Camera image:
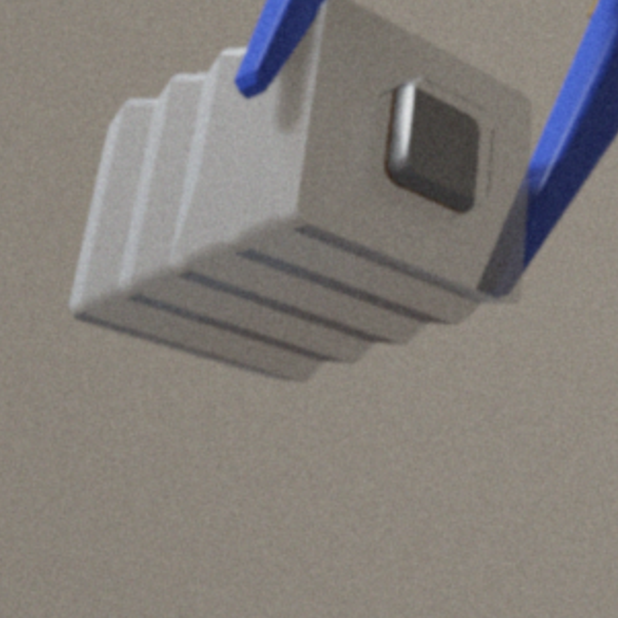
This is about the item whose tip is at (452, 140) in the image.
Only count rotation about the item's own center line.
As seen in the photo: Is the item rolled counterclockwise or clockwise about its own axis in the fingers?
Counterclockwise
